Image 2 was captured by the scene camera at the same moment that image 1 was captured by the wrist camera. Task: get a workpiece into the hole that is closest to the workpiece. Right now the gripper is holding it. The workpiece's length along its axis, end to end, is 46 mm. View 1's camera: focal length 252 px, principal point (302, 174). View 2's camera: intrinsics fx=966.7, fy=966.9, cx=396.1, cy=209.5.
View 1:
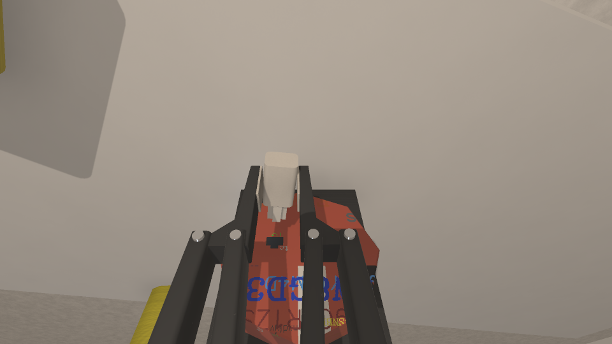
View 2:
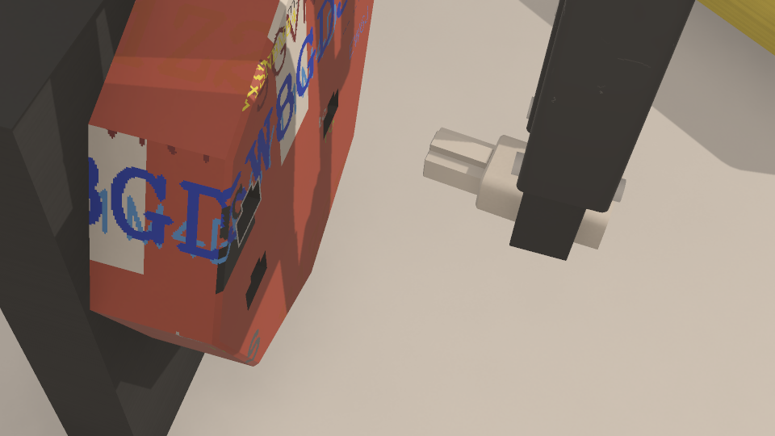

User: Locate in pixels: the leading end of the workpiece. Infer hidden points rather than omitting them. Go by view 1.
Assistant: (276, 215)
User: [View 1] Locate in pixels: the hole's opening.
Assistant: (274, 241)
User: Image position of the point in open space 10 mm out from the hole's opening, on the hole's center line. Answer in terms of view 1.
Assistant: (273, 232)
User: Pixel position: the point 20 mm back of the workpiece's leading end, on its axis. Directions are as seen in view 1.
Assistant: (278, 193)
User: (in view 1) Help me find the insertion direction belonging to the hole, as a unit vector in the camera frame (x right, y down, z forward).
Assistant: [-0.02, 0.74, 0.67]
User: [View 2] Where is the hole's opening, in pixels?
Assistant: (330, 113)
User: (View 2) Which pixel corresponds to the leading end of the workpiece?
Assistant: (431, 151)
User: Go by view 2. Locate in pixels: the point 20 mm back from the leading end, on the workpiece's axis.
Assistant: (507, 177)
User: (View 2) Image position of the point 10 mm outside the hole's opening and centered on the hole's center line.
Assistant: (368, 123)
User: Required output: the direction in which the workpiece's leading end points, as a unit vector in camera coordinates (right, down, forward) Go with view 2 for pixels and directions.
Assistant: [-0.93, -0.33, 0.18]
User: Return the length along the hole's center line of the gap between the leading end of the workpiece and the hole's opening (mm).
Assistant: 27.4
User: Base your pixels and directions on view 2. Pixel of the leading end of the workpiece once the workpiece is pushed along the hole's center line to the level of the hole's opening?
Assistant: (327, 125)
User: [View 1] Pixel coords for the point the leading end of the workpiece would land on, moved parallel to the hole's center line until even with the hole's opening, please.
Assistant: (278, 239)
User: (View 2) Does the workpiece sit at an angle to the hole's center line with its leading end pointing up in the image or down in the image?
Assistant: Up
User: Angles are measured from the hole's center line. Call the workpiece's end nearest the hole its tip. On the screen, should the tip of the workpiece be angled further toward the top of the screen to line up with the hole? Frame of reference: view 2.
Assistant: No
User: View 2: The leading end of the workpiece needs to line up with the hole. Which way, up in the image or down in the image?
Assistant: Up
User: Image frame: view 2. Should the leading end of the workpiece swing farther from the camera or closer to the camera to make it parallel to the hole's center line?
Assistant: Closer
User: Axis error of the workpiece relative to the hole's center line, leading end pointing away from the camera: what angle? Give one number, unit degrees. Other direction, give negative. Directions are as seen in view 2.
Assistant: +4
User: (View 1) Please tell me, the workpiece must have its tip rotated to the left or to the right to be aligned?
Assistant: To the right.
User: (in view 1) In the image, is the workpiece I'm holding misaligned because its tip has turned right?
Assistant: No
